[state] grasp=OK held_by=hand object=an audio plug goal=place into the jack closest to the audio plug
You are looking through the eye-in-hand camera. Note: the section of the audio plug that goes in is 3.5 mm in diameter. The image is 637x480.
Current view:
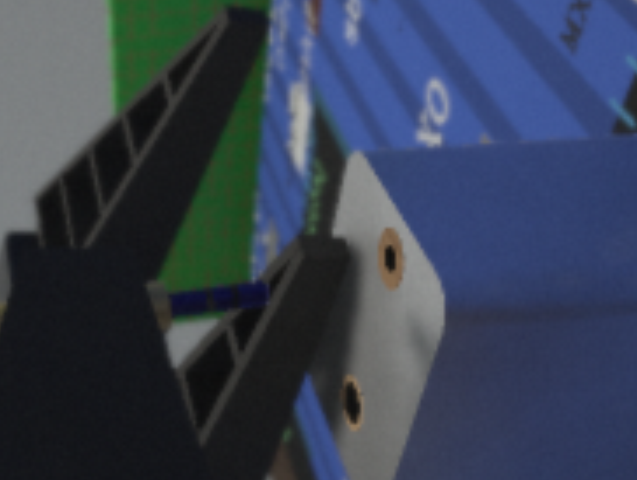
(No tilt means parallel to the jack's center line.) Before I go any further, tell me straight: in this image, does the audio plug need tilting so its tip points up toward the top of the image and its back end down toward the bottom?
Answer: No
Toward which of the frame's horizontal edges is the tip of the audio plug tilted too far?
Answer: Toward the top edge
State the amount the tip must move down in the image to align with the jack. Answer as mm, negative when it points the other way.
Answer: -3
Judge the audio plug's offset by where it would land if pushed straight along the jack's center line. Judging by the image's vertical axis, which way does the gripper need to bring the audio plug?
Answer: Up
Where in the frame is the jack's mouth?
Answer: [390, 258]
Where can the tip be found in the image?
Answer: [266, 292]
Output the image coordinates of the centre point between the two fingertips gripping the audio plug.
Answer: [77, 294]
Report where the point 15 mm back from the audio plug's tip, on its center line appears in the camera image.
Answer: [158, 307]
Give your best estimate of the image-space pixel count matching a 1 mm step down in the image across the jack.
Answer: 7.4
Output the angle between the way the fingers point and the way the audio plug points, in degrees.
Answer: 81°
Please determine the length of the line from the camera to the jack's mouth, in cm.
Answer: 13.8 cm
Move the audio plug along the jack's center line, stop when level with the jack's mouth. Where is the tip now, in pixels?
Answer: [388, 283]
